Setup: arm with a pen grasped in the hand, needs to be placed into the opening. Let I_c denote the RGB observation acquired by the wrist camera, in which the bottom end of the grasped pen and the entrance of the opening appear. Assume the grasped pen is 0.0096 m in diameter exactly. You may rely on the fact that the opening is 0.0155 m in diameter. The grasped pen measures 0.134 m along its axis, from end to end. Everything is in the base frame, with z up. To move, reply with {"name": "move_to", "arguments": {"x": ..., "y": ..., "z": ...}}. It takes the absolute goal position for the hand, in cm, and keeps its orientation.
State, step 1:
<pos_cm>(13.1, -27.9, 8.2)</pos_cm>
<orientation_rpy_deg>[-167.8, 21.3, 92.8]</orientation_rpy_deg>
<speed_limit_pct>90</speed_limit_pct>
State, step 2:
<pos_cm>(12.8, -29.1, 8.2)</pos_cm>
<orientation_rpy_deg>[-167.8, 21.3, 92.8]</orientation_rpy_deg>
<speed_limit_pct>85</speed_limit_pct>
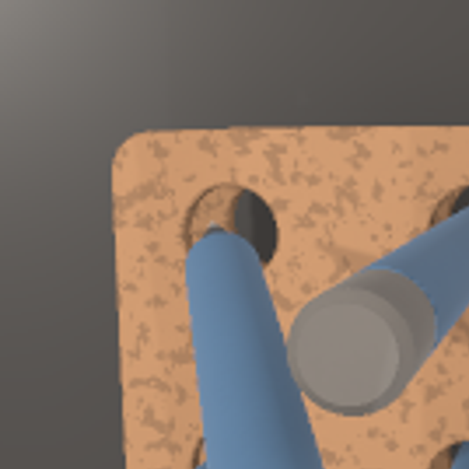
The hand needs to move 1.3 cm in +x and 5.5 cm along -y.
{"name": "move_to", "arguments": {"x": 14.1, "y": -34.6, "z": 8.2}}

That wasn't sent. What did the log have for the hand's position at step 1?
(13.1, -27.9, 8.2)
